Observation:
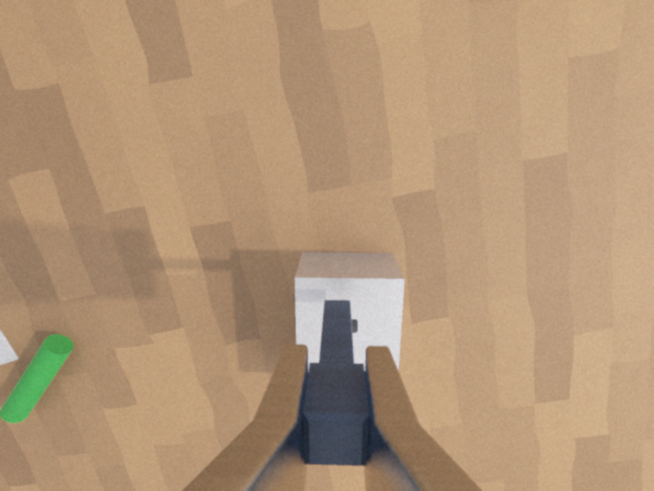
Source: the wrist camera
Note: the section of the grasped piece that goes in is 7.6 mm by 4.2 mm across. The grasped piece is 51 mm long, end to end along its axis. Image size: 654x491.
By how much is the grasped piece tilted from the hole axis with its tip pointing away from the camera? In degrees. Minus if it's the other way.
0

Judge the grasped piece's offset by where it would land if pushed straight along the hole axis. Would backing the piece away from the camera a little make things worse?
No

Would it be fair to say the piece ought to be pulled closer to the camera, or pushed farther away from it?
pushed

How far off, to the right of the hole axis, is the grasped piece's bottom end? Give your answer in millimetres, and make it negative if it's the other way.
-2.2

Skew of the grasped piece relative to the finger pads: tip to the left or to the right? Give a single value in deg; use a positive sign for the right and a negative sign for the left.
0

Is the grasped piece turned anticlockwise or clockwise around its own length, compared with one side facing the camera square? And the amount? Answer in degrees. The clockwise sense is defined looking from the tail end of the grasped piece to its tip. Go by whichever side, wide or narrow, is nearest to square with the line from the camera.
0°
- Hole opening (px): [344, 325]
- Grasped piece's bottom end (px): [337, 306]
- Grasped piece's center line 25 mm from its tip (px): [336, 354]
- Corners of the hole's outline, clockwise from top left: [331, 318], [358, 319], [357, 332], [331, 332]
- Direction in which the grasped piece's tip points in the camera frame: [0.03, -0.30, 0.95]
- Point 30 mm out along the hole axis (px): [346, 386]
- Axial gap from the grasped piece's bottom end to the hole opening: 6.8 mm
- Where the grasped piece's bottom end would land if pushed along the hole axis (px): [337, 296]
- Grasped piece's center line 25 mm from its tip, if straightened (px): [336, 354]
